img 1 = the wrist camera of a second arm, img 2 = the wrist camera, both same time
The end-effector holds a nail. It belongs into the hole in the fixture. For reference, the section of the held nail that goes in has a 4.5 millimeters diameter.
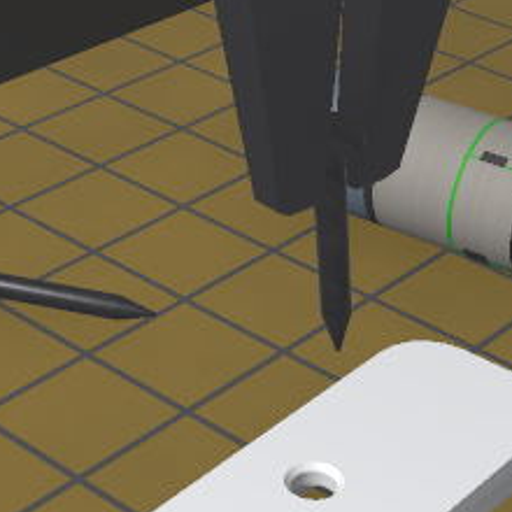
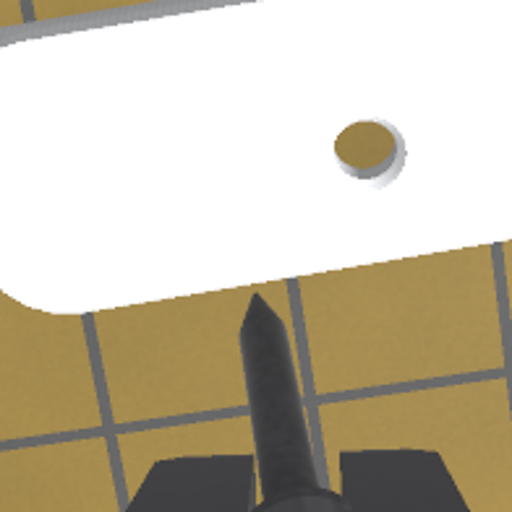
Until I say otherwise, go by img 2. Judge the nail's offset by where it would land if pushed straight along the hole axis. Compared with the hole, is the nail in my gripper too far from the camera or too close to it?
It's too far from the camera.
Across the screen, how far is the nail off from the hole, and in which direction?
12 mm to the left
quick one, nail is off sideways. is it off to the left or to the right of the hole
to the left
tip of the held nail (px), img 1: (338, 350)
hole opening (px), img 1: (314, 480)
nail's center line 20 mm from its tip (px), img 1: (332, 233)
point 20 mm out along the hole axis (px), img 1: (318, 366)
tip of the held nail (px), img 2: (255, 295)
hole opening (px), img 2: (365, 154)
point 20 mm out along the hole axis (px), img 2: (379, 249)
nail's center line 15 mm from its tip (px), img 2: (272, 388)
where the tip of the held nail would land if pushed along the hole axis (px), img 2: (257, 228)
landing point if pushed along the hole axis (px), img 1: (334, 423)
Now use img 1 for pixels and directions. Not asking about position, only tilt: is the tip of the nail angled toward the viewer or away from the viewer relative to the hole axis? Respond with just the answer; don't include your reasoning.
away
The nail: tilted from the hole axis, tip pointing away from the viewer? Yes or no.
yes
